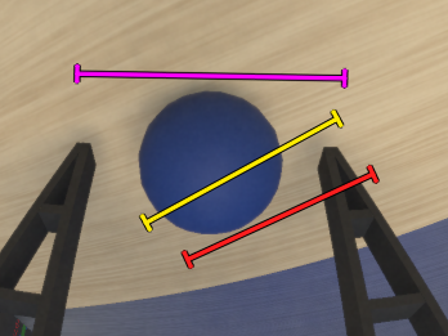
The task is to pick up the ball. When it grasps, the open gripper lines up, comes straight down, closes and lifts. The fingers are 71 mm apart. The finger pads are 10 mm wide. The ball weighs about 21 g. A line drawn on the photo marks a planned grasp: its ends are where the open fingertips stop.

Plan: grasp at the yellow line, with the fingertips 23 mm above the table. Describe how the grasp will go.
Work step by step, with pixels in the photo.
Open fingertips: (146, 222) and (337, 118)
Way in: clear.
The fingers overlap it by 17 mm from their tips.
Width at the pads: 39 mm
Once gripped, the pads press on it about 15° from head-on.
Weight: about 21 g
Center of mass: (210, 162), 6 mm horizontally from the middle of where it's gripped
The pads can hold that.
Answer: It's held firmly, and lifts cleanly.
